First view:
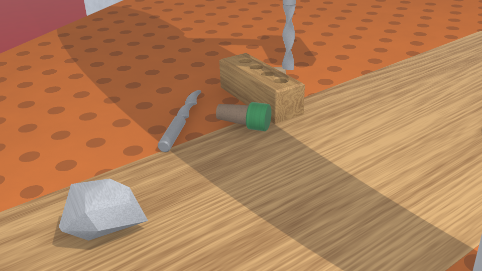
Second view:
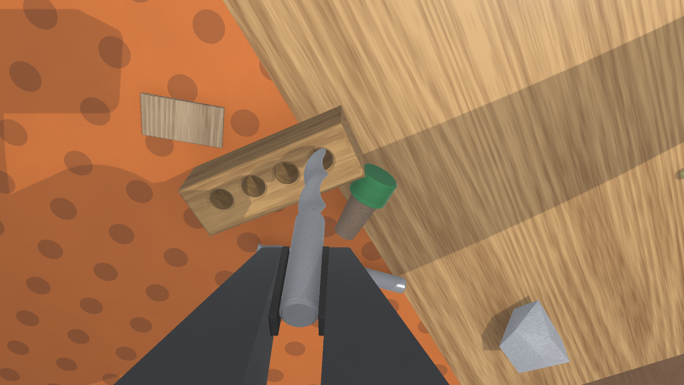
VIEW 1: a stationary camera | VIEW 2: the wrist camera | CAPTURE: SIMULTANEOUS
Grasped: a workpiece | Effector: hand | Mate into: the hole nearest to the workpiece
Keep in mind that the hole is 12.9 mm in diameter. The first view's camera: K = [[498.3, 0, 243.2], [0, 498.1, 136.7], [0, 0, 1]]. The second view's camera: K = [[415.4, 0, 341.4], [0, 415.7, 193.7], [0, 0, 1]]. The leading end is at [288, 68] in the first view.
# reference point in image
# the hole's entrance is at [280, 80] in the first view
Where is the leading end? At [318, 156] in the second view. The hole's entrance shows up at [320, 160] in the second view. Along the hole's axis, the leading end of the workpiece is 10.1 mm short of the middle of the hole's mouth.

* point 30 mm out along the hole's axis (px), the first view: [280, 48]
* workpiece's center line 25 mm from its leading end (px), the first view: [288, 41]
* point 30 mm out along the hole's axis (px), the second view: [317, 188]
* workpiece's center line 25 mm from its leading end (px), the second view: [315, 180]
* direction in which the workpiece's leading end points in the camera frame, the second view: [0.00, -0.49, 0.87]
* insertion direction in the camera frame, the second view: [0.00, -0.49, 0.87]
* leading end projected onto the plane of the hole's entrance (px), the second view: [319, 148]
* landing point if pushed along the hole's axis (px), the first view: [287, 79]
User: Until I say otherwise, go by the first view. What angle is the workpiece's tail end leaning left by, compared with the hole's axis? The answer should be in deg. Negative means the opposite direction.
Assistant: 0
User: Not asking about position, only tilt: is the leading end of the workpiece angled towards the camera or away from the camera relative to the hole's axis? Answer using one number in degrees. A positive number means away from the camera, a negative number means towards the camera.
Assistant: 0
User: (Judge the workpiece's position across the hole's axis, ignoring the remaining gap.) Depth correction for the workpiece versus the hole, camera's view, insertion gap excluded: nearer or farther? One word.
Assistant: nearer
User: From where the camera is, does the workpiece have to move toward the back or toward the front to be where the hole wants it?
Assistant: front
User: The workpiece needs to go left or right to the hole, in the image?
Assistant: Left
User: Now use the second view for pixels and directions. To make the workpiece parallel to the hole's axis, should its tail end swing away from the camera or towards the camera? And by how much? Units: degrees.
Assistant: 0°
